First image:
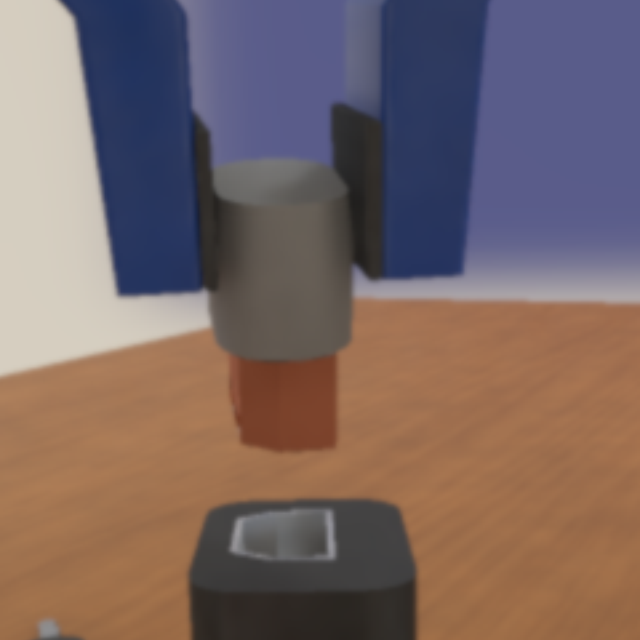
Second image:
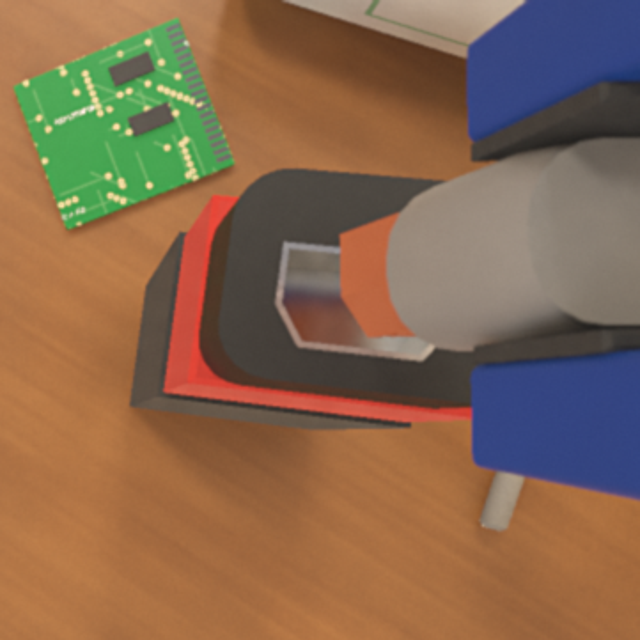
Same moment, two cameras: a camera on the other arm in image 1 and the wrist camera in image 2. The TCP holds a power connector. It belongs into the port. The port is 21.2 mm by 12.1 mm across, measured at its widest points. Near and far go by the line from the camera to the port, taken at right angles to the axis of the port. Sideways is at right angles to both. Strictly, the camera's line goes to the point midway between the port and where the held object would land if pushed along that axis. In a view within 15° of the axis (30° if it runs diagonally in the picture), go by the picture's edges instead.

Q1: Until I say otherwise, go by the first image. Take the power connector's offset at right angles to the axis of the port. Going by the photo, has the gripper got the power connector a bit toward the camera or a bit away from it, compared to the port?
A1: A bit toward the camera, 2 mm.
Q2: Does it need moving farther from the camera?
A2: Yes.
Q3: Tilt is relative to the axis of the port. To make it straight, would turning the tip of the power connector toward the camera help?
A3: Yes
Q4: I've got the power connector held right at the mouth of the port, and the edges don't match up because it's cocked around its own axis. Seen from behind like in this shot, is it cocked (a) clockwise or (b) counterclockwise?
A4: b
